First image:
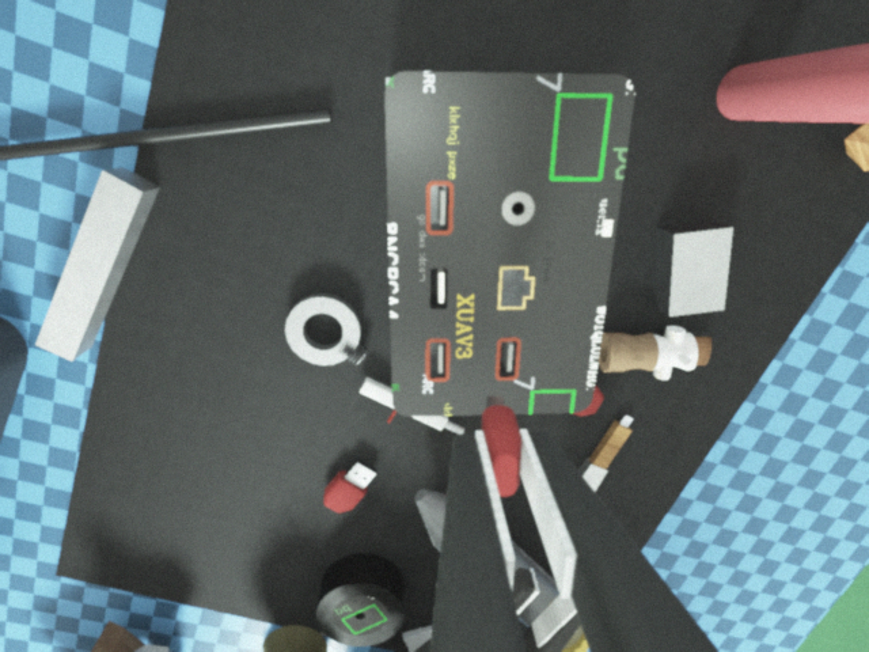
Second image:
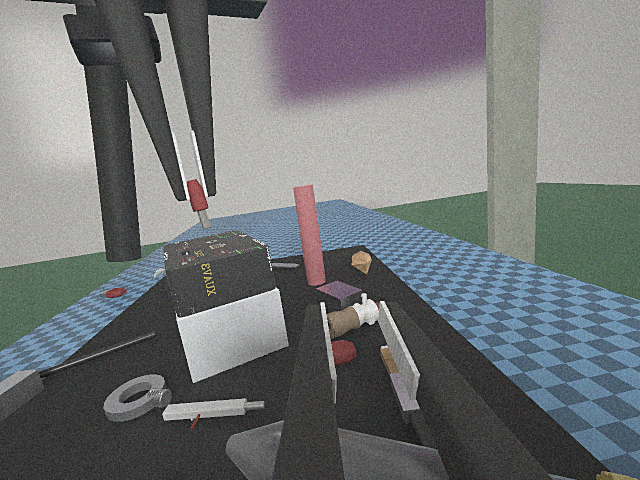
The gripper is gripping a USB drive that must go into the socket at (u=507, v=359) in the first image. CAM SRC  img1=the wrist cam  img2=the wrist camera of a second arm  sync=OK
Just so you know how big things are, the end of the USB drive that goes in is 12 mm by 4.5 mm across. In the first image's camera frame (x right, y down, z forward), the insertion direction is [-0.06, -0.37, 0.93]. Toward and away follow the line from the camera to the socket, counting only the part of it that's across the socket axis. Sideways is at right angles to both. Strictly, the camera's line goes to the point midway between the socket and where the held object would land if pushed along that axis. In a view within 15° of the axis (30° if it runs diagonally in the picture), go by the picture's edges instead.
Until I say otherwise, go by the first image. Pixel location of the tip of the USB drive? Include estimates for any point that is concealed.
[493, 414]
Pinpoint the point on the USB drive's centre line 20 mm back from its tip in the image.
[500, 450]
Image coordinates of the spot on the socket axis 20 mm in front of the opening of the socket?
[521, 389]
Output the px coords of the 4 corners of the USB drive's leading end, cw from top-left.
[486, 395], [502, 395], [500, 433], [485, 432]
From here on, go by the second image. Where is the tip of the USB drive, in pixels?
[206, 228]
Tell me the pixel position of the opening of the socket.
[221, 251]
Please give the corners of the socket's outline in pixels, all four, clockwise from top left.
[216, 250], [223, 249], [227, 252], [219, 254]
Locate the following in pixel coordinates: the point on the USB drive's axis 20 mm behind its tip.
[197, 198]
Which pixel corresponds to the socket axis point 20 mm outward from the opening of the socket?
[215, 223]
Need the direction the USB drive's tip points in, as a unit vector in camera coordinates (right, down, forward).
[0.24, 0.95, 0.18]
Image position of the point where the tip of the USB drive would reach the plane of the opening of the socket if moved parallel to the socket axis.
[212, 256]
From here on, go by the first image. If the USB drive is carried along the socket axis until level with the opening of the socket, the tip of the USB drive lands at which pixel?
[483, 382]
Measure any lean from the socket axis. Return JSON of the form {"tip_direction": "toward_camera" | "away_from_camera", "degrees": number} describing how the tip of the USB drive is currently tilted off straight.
{"tip_direction": "away_from_camera", "degrees": 6}
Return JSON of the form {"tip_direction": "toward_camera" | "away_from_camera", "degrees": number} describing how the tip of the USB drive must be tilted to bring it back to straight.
{"tip_direction": "toward_camera", "degrees": 6}
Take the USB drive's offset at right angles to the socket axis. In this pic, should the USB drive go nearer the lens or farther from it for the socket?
Nearer
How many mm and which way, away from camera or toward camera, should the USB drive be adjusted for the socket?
5.1 mm toward the camera.
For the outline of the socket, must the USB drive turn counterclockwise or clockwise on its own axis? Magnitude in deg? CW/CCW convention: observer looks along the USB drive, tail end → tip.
0 degrees
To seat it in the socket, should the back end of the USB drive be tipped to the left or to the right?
right
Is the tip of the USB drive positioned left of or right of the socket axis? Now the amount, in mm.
left, 9.8 mm
